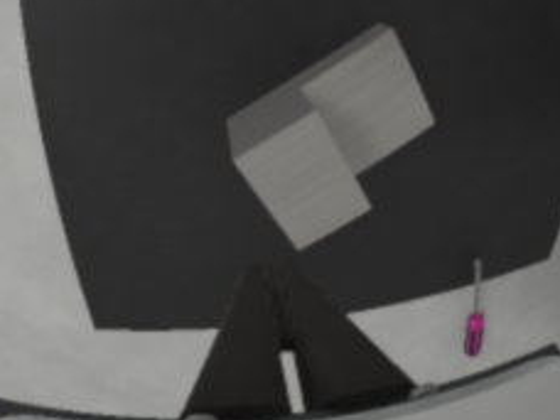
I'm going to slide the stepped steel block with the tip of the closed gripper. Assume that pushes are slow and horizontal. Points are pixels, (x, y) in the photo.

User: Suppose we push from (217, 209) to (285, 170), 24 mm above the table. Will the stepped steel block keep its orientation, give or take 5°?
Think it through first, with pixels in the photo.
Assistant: In the photo, it goes mostly right.
The center of mass is at (320, 142). Projected to the push's height, it's at (324, 148).
The push's line passes through the center of mass.
Pushing right, through the center of mass, slides it with almost no turn.
Answer: Yes
